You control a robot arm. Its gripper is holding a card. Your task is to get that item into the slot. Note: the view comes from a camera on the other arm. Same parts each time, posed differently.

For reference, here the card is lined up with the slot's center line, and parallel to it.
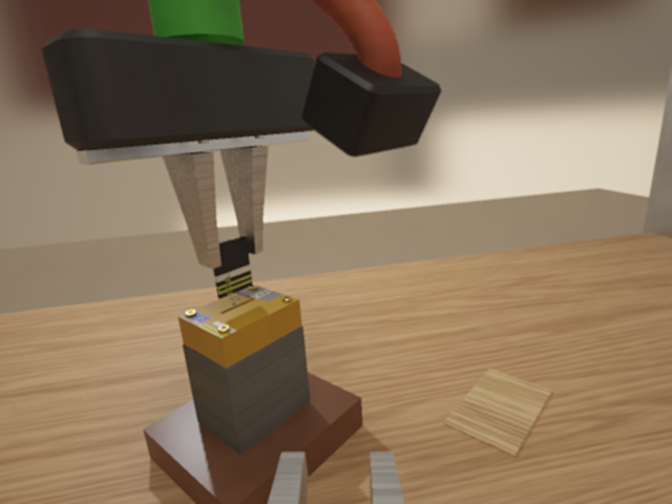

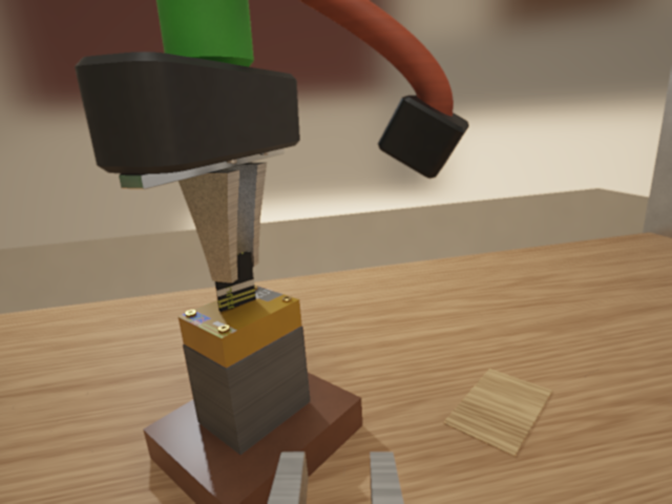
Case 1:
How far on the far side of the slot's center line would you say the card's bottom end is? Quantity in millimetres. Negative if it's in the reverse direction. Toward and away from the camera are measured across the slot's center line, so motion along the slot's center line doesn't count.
0.0
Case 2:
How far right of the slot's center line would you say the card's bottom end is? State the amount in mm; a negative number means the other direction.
0.0
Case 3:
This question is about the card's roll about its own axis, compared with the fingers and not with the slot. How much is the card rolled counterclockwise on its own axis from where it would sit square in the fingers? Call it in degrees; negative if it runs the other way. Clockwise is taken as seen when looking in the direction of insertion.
-31
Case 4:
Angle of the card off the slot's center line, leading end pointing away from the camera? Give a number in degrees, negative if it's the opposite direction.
2
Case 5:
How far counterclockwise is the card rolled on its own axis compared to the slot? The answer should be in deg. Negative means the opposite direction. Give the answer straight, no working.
-9
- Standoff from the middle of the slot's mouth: 0.2 mm

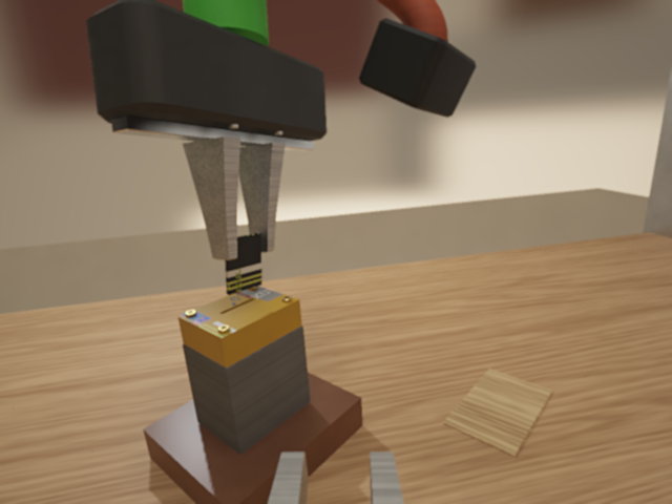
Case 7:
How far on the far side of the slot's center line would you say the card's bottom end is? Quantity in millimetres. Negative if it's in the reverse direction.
-7.1
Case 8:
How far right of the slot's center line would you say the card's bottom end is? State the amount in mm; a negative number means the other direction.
5.3
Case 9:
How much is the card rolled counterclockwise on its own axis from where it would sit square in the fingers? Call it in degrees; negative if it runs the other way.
-8
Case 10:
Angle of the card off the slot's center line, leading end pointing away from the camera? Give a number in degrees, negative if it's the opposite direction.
-1
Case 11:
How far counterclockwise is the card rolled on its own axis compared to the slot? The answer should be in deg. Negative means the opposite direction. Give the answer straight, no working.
1
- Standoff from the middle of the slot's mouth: 12.6 mm
